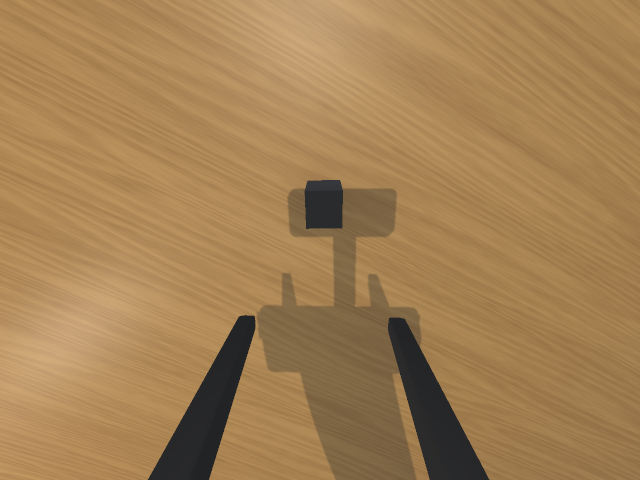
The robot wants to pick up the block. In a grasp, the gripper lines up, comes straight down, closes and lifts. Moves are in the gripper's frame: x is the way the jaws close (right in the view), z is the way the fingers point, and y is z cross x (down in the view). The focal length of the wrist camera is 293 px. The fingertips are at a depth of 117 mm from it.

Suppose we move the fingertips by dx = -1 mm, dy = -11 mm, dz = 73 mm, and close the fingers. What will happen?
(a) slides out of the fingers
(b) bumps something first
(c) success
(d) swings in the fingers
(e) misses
e

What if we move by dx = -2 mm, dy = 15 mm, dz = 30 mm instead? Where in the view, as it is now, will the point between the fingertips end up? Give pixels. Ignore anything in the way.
(318, 308)

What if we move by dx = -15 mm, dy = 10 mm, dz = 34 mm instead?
(293, 295)
